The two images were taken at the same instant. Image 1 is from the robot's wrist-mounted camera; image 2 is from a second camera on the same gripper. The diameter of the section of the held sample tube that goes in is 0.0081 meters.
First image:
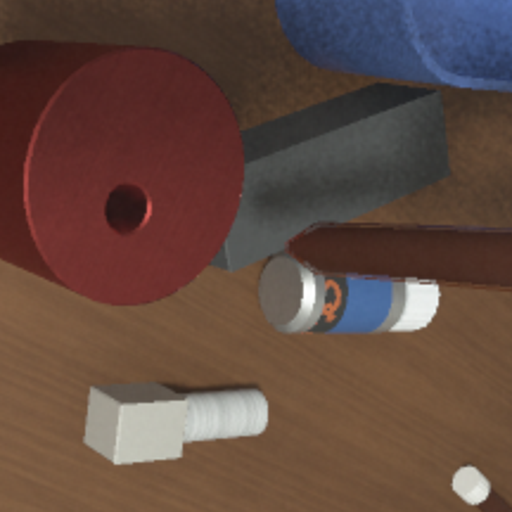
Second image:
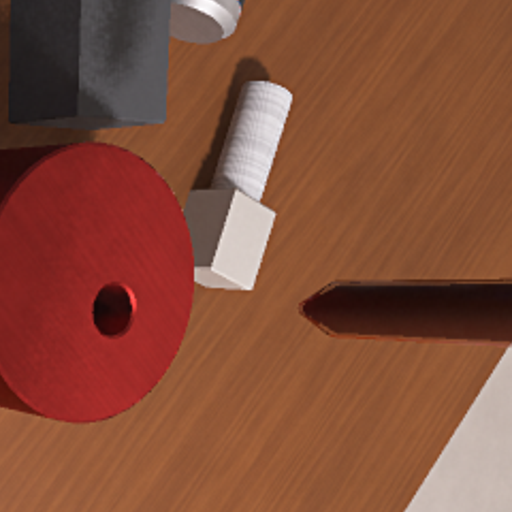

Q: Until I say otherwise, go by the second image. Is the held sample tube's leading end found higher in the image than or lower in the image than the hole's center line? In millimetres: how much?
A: Higher, 3 mm

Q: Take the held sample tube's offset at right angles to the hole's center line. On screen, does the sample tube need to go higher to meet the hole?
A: No

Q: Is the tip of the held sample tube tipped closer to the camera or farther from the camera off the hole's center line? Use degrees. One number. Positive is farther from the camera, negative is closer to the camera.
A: 9

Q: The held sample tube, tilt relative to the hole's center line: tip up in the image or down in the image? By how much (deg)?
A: Down, 2 degrees

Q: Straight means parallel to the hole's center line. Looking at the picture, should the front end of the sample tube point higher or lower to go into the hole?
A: higher

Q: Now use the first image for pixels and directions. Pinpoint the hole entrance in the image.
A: [128, 208]

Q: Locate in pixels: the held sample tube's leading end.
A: [289, 246]

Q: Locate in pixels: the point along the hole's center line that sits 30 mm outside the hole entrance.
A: [226, 238]

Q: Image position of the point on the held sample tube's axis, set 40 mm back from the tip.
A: [488, 258]

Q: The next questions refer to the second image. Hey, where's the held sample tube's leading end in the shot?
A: [303, 308]

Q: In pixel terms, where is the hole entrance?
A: [114, 310]

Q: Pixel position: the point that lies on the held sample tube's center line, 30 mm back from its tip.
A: [467, 311]

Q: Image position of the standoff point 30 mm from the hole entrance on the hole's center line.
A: [239, 322]

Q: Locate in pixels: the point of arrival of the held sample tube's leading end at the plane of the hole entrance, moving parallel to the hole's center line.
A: [115, 292]

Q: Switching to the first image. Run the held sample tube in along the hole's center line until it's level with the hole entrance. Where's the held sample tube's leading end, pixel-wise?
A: [141, 203]
